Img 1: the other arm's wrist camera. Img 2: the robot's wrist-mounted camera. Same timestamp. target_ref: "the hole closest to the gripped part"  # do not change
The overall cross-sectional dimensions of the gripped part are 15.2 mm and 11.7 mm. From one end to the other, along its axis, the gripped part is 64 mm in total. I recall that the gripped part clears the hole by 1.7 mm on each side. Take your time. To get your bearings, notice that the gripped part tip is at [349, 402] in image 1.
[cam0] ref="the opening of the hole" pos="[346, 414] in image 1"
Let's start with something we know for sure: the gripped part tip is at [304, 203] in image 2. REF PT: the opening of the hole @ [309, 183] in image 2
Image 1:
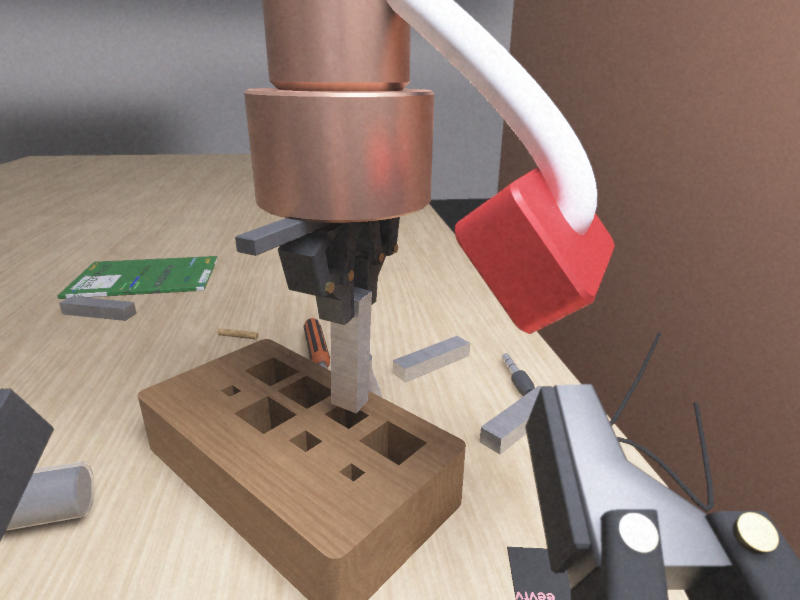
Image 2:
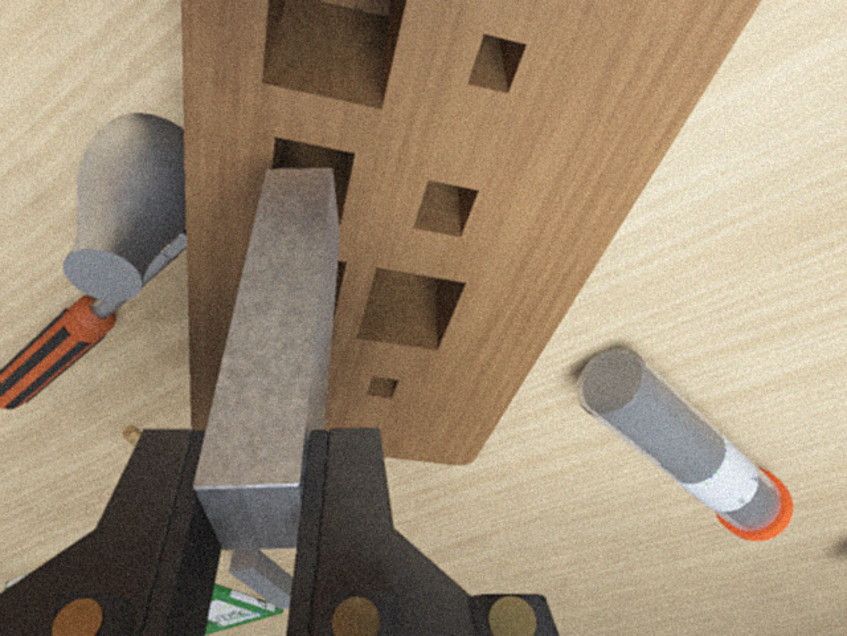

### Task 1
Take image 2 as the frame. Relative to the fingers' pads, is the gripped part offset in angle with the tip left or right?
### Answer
Left

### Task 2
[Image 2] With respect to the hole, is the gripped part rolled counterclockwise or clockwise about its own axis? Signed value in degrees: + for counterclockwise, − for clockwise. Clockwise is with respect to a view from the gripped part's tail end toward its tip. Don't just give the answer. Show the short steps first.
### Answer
Across its tip, its midline runs from [273, 203] to [336, 202]
Matched to the hole, that would run from [273, 197] to [336, 208]
So it's rolled about 14° counterclockwise
Answer: 14

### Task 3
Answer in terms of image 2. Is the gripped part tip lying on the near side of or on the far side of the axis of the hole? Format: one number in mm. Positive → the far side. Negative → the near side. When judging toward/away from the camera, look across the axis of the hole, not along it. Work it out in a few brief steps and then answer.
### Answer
Image 2: tip at [304, 203], hole at [309, 183]
Image 1: tip at [349, 402], hole at [346, 414]
Let g be the gap along the axis, d the offset away from image 2's camera, and s the offset to the right in image 2
s ≈ -0.3 mm
In image 2 it looks 3.7 mm out along the axis: 0.62 g + 0.78 d = 3.7
In image 1 it looks 1.8 mm across the axis (right is positive): -0.66 d - 0.75 s = 1.8
Solving: g = 9.0 mm, d = -2.4 mm
Answer: -2.4

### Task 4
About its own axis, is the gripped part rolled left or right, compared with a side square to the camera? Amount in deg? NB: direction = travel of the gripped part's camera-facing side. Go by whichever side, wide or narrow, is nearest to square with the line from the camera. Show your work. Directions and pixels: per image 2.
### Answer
Across its tip, its midline runs from [273, 203] to [336, 202]
Square to the camera, that would run from [273, 197] to [336, 208]
So it's rolled about 14° left
Answer: Left, 14°

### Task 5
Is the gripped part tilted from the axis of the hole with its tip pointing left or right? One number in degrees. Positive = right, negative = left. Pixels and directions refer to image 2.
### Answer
-1

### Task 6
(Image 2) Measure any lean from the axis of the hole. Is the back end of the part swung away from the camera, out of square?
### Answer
No

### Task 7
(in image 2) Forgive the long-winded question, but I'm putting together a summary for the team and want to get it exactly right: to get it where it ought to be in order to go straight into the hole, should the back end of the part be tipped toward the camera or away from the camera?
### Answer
Away
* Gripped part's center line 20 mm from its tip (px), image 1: [350, 370]
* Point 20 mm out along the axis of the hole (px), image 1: [345, 382]
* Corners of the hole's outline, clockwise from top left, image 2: [274, 136], [355, 153], [340, 225], [267, 212]
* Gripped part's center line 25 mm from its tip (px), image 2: [291, 294]
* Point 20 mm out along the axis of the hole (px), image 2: [298, 253]
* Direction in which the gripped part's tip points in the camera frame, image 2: [-0.04, -0.71, 0.71]
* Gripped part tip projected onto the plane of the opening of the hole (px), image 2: [309, 174]
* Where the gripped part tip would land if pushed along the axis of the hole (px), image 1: [350, 416]

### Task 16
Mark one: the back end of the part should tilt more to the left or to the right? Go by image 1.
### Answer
left

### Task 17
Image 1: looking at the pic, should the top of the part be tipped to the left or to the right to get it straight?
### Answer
left
